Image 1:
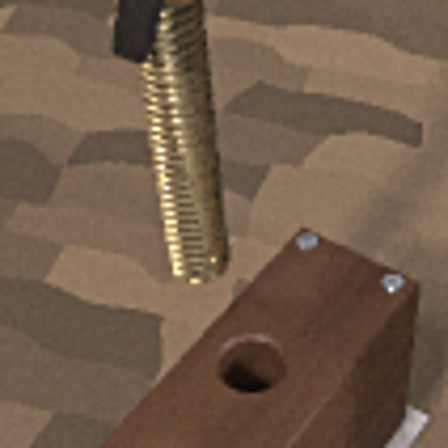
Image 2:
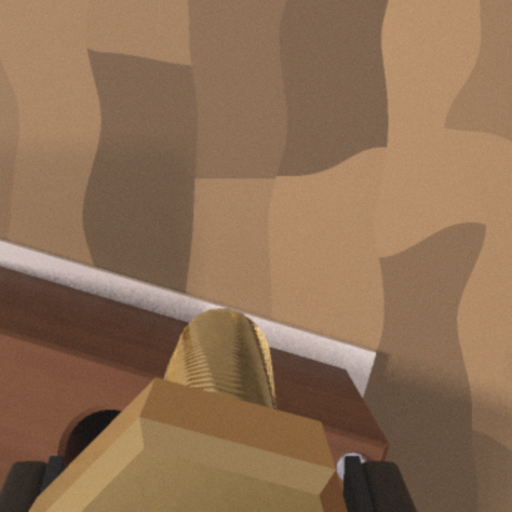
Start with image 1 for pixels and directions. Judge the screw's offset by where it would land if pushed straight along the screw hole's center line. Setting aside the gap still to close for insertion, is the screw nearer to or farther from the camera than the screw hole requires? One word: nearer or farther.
farther

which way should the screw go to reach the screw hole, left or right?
right
